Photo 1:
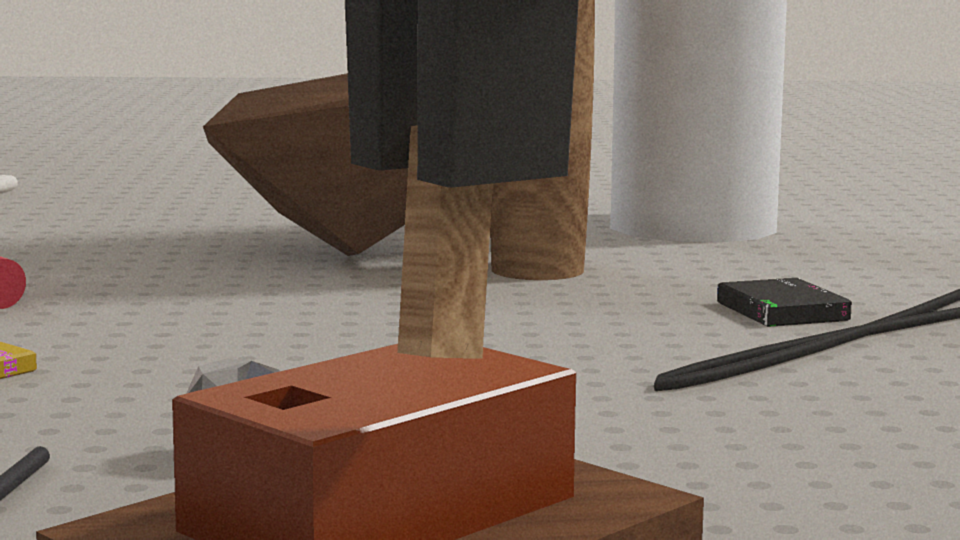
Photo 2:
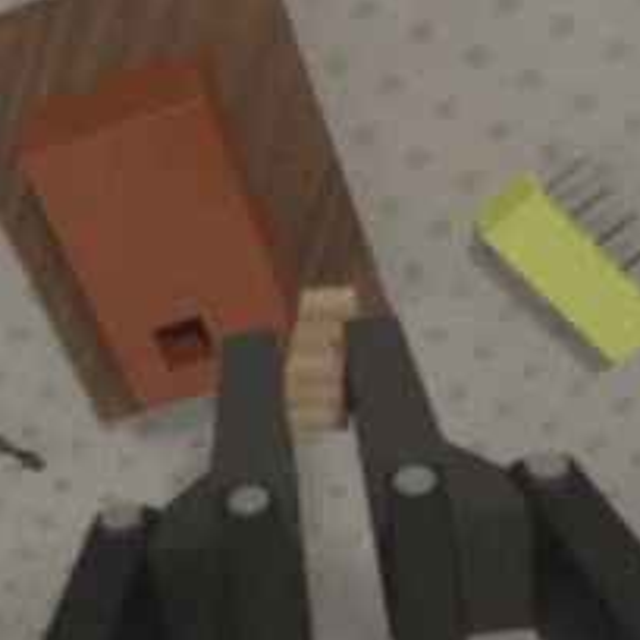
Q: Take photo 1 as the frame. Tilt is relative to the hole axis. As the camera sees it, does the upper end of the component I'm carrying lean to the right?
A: Yes

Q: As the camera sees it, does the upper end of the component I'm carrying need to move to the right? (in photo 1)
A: No

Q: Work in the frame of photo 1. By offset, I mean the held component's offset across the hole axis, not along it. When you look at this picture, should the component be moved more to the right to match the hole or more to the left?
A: left

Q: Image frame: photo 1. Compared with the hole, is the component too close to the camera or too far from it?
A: Too close

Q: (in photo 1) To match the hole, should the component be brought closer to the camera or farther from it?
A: Farther

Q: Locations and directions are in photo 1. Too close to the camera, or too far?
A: Too close.

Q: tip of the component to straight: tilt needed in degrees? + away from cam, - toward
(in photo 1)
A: +11.9°

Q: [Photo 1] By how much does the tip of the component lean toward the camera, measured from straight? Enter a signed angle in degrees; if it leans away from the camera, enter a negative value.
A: 11.9°

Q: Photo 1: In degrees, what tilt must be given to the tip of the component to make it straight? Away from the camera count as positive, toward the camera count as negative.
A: +11.9°
